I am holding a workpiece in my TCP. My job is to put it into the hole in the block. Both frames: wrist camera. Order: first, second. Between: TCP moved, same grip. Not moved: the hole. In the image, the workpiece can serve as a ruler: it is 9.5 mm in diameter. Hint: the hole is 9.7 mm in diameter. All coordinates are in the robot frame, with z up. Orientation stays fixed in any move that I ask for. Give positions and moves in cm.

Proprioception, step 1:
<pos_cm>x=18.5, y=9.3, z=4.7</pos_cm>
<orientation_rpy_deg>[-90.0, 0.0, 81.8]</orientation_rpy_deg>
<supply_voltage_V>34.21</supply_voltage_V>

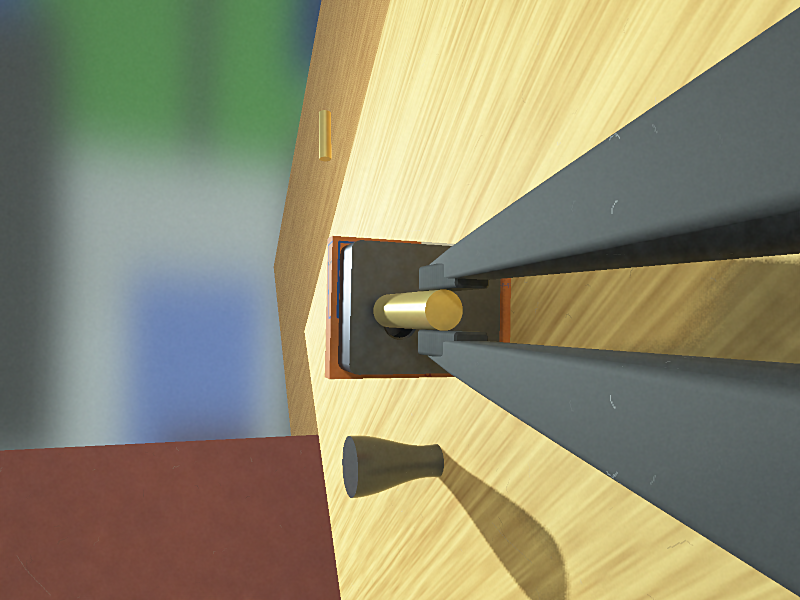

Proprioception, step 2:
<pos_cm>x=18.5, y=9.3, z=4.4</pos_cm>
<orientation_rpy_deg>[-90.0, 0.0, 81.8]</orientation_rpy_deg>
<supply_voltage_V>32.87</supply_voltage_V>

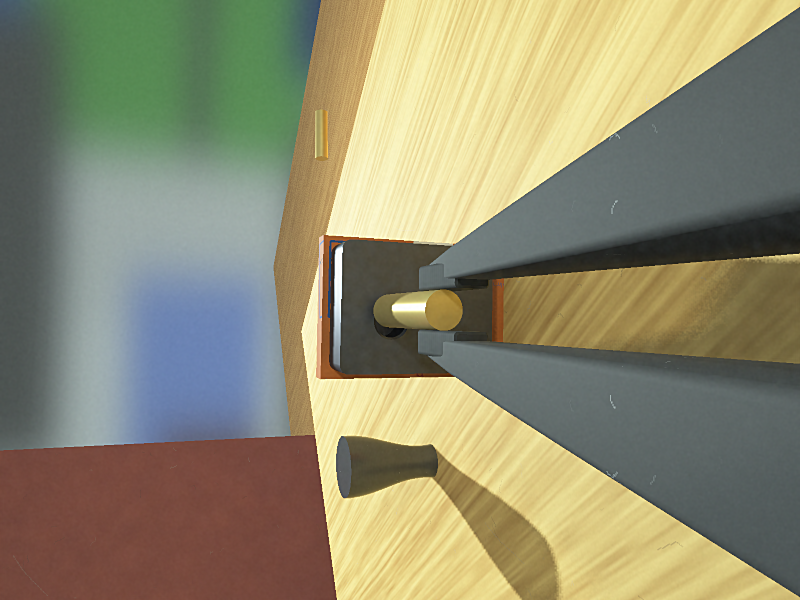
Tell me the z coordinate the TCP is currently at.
4.4 cm
